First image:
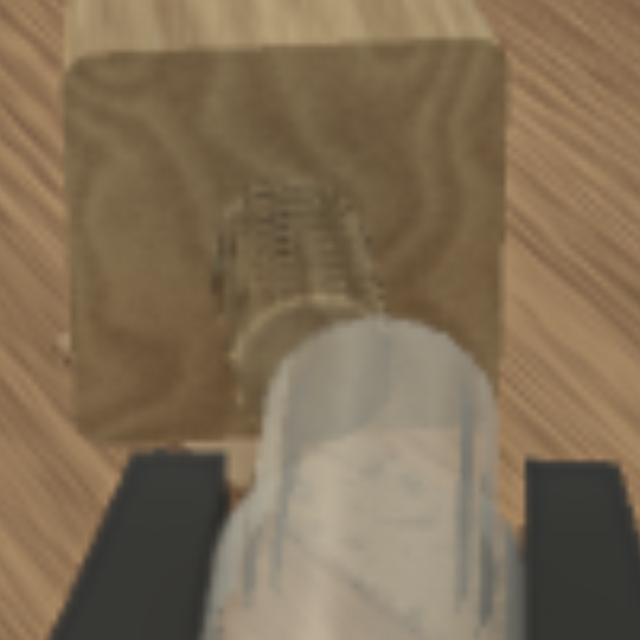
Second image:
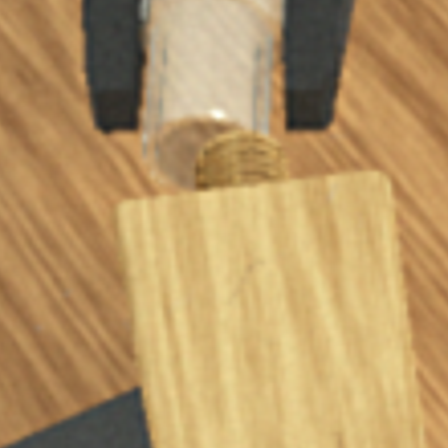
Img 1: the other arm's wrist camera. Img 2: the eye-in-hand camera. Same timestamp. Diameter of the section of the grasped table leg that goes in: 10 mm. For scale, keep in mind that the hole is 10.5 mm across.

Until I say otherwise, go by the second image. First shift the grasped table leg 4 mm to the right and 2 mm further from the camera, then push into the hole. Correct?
Not yet. That move goes the wrong way. Swing the grasped table leg's rear end 9° to the left, pivoting on its tip. Shift the grasped table leg 4 mm to the left and 2 mm further from the camera. Then slide it straight in.
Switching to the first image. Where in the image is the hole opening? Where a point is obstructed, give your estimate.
(381, 417)
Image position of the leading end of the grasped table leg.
(315, 373)
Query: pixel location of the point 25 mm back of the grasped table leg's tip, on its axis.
(274, 185)
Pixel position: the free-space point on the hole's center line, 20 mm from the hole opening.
(393, 258)
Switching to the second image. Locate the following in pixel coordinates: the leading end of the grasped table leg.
(239, 162)
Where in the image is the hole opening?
(204, 158)
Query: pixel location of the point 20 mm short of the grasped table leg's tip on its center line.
(263, 307)
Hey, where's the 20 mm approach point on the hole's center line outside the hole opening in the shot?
(194, 304)
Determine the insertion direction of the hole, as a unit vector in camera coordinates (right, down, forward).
[0.01, -0.85, 0.53]
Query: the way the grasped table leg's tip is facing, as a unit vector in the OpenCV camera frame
[-0.15, -0.84, 0.53]
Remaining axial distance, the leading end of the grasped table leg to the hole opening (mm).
2 mm
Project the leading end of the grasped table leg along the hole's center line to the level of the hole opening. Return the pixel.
(240, 147)
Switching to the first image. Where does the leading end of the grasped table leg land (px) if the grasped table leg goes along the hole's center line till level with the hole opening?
(313, 391)
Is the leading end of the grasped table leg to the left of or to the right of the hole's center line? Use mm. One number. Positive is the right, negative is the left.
-4
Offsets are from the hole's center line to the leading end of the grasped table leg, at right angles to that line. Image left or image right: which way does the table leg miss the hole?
Image left
